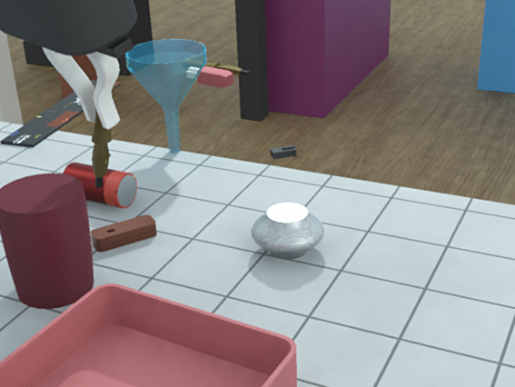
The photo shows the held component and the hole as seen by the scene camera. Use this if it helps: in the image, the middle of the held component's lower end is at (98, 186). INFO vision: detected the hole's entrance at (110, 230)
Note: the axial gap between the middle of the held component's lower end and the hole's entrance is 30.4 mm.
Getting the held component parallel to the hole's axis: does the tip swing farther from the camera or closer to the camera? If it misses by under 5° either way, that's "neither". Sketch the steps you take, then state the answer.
Tip at (98, 186)
30 mm back along its center line: (101, 149)
If it were straight, that would be at (92, 143)
The difference has a component of 4.5 px closer to the camera
At about 0.62 px/mm, that's 4.5 / 0.62 = 7.3 mm
Its back end leans asin(7.3 / 30) = 14° that way, so its tip points farther from the camera
Answer: closer
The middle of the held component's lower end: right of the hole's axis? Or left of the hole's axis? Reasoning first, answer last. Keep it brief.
Tip at (98, 186), hole at (110, 230)
Gap along the axis ≈ 30.4 mm
Pushed straight in, it lands at (104, 227)
Its miss has a component of 5.8 px left
Scale that way ≈ 1.52 px/mm
Offset = 5.8 / 1.52 = 3.8 mm
Answer: left
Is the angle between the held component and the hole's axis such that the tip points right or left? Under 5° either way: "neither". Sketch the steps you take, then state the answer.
Tip at (98, 186)
30 mm back along its center line: (101, 149)
If it were straight, that would be at (92, 143)
The difference has a component of 7.6 px right
At about 1.61 px/mm, that's 7.6 / 1.61 = 4.7 mm
Its back end leans asin(4.7 / 30) = 9° that way, so its tip points left
Answer: left
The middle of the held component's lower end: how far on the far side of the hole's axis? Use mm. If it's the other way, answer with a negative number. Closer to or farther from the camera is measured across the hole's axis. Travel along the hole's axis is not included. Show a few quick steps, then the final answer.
Tip at (98, 186), hole at (110, 230)
Gap along the axis ≈ 30.4 mm
Pushed straight in, it lands at (104, 227)
Its miss has a component of 4.3 px farther from the camera
Scale that way ≈ 0.72 px/mm
Offset = 4.3 / 0.72 = 6.0 mm
Answer: 6.0
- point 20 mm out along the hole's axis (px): (107, 203)
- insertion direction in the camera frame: [0.05, 0.88, 0.47]
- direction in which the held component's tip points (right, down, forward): [-0.15, 0.75, 0.64]
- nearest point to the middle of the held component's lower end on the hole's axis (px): (105, 189)
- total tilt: 17°
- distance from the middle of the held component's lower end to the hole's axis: 7.1 mm
